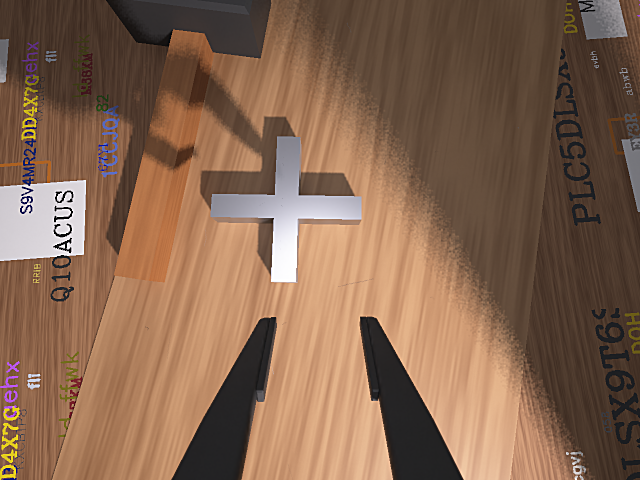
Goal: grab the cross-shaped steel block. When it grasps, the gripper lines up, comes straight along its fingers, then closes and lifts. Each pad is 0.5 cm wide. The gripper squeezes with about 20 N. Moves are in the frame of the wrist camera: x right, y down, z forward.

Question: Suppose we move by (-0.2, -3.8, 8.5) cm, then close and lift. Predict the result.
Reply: A finger hits the cross-shaped steel block on the way in.

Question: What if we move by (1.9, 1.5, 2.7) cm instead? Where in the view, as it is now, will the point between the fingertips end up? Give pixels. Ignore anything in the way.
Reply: (357, 338)

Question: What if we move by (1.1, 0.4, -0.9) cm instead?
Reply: (345, 336)

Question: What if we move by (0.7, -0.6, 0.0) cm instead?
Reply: (334, 307)

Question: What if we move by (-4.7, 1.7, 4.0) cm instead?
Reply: (230, 335)

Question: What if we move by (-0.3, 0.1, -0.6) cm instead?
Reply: (310, 325)

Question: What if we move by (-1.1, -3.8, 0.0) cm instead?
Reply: (292, 231)

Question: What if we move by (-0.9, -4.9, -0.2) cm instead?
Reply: (296, 205)

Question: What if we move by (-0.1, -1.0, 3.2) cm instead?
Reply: (317, 287)
